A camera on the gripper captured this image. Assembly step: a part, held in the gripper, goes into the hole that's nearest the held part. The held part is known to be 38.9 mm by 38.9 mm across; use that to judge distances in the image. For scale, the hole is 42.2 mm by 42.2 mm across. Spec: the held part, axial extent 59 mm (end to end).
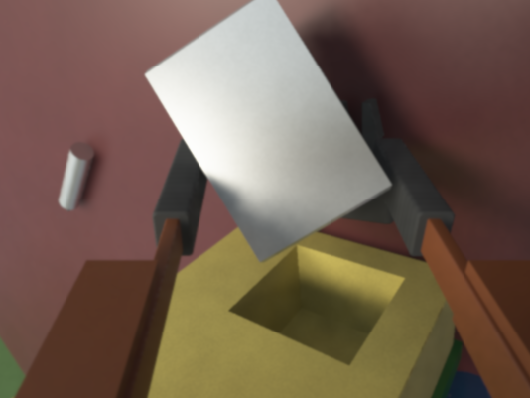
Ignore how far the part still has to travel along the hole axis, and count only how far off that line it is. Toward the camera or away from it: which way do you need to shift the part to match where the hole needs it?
Away
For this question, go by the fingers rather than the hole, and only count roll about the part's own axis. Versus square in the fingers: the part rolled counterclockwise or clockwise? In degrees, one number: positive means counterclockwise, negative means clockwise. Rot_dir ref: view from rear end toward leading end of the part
-8.5
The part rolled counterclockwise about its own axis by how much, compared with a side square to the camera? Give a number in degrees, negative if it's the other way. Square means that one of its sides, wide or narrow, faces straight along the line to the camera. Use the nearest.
-3.5
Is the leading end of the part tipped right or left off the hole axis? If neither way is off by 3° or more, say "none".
Right
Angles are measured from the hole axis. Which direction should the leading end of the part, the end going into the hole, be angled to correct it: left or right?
left
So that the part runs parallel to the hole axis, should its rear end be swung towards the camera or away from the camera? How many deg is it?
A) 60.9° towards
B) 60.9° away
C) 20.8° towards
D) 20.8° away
C
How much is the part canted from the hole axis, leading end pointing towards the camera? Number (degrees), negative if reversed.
+20.8
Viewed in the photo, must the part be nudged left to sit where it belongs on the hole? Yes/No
Yes
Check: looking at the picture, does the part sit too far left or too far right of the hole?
Too far right
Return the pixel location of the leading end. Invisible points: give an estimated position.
(324, 215)
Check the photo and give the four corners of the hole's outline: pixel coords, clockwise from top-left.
(227, 310), (296, 245), (404, 278), (349, 365)
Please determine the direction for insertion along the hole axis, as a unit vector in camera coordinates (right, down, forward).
[0.10, 0.91, 0.39]
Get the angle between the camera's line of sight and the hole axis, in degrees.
50.4
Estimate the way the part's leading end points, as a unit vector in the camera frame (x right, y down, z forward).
[0.52, 0.85, -0.03]
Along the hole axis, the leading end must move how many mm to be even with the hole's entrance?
30.0 mm
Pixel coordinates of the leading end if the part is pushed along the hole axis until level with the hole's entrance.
(327, 295)
